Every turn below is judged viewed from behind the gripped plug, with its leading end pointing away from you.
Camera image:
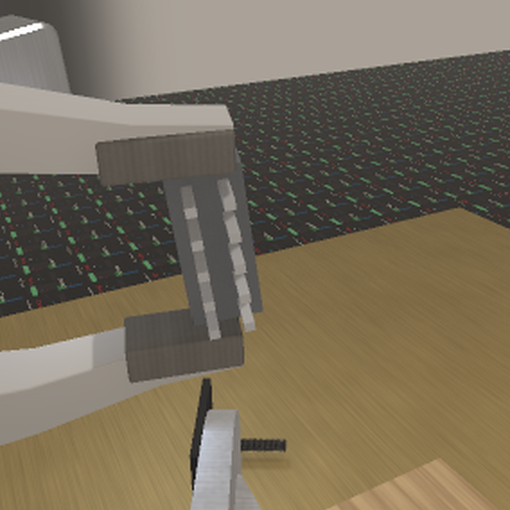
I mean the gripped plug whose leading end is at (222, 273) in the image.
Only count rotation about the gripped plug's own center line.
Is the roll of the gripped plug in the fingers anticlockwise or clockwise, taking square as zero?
Clockwise
